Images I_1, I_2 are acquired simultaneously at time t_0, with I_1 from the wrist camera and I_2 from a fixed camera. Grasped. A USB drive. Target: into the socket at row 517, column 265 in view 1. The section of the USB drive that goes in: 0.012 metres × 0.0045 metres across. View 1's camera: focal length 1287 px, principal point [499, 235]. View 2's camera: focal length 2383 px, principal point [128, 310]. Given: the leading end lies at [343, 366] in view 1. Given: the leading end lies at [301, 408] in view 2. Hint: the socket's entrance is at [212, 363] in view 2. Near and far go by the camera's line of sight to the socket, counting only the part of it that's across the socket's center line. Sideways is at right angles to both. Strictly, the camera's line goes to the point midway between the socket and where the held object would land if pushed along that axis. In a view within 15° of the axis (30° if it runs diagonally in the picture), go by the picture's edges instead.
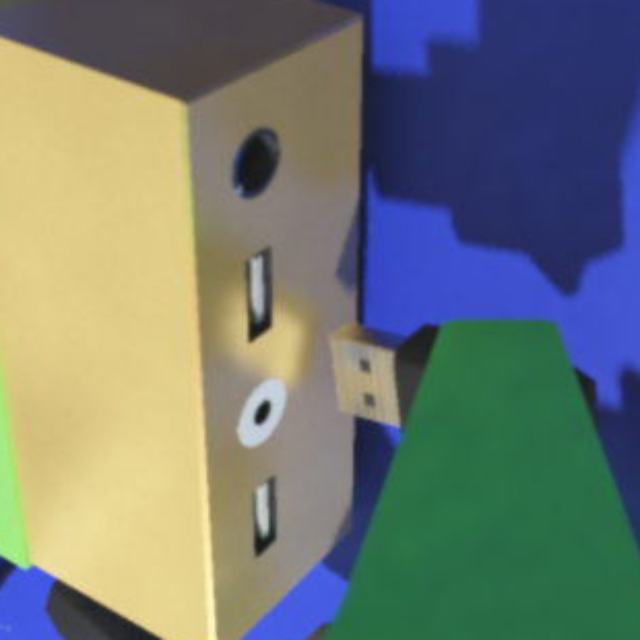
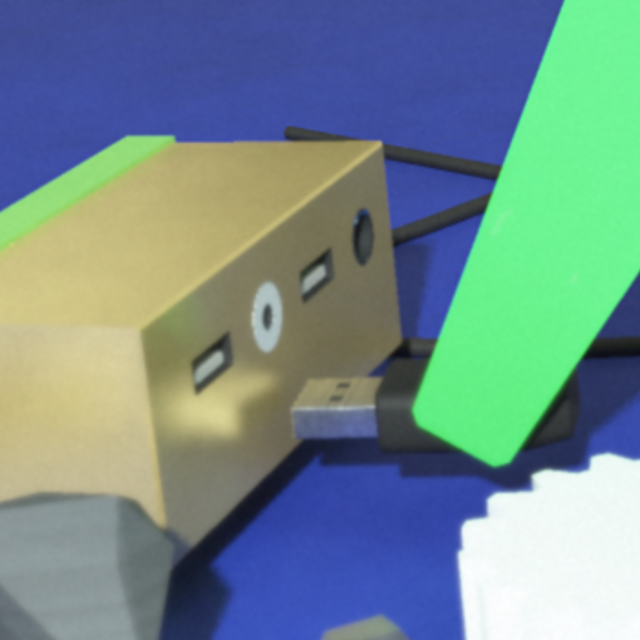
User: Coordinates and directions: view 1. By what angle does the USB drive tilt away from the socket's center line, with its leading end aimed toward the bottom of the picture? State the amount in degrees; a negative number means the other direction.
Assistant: +7
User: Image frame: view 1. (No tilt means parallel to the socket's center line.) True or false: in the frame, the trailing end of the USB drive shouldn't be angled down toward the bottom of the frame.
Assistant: False
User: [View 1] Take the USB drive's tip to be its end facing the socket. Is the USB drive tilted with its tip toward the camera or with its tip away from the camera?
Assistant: It's tilted 8° with its tip away from the camera.
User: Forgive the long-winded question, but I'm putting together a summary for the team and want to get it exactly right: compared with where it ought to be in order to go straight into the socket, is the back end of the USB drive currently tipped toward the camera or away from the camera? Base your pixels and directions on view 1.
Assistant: Toward
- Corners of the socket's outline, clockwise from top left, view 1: [252, 493], [275, 473], [276, 539], [254, 560]
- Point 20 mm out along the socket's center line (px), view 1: [384, 577]
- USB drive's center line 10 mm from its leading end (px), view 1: [403, 381]
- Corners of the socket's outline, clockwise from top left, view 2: [190, 361], [229, 329], [233, 364], [195, 397]
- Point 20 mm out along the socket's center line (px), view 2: [355, 368]
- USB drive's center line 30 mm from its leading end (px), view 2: [518, 403]
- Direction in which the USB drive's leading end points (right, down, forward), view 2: [-0.95, 0.04, 0.30]
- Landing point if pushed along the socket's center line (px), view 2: [280, 407]
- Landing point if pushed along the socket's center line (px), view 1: [325, 358]
